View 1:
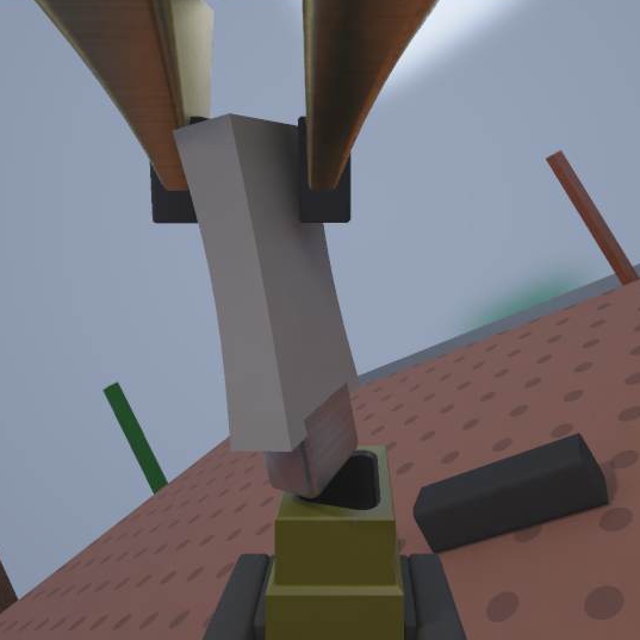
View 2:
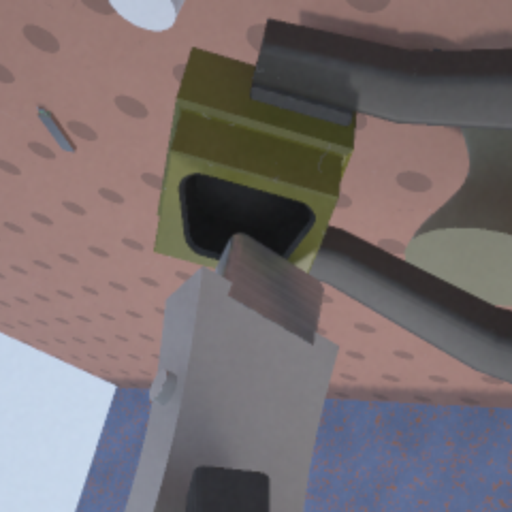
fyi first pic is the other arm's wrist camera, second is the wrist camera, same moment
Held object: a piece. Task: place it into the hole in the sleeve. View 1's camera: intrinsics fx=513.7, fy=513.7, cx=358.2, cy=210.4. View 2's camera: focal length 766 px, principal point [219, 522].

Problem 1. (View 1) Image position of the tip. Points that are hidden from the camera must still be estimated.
[312, 468]
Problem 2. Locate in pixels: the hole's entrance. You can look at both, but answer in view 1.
[338, 476]
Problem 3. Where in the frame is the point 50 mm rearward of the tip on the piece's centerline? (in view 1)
[269, 231]
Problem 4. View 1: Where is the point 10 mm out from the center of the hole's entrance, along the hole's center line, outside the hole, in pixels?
[338, 430]
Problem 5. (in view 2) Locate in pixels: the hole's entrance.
[240, 227]
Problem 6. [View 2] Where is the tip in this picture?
[263, 274]
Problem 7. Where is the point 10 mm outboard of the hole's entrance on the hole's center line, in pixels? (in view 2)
[233, 262]
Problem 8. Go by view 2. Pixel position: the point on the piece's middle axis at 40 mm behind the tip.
[227, 458]
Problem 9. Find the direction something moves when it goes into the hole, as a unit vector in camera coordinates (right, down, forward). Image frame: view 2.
[0.14, -0.84, 0.52]
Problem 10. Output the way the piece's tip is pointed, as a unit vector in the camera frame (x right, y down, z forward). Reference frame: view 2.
[0.18, -0.92, 0.35]
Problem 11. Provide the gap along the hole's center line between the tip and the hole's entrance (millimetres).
4.8 mm
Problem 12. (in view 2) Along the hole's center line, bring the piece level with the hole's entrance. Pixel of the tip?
[266, 257]
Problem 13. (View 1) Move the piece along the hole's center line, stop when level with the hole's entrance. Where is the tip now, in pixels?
[312, 492]
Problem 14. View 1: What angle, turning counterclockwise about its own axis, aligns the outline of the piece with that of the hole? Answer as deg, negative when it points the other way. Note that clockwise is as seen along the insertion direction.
23
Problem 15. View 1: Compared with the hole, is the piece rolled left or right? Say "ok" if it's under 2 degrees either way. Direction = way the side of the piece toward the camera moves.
left
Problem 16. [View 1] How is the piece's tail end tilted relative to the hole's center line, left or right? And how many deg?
left, 11 degrees
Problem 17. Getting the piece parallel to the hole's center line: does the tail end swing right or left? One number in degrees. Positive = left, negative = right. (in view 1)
-11
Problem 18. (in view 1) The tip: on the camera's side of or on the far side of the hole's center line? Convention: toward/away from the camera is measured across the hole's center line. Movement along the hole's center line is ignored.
camera's side
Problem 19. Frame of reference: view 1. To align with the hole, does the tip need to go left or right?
right
